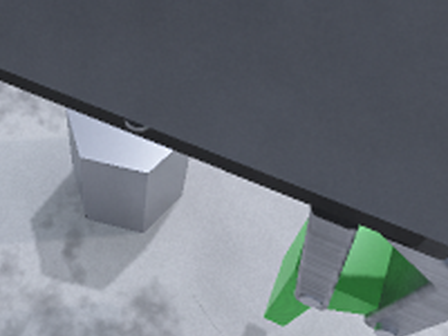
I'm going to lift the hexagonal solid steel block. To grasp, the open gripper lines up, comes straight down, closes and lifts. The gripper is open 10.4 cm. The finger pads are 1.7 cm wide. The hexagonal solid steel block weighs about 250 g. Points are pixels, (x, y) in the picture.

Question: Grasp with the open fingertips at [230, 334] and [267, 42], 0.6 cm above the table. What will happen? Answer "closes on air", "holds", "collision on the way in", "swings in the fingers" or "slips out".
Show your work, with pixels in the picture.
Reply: Way in: clear.
Between the pads: nothing. They close 1.1 cm to the side of it.
Answer: closes on air
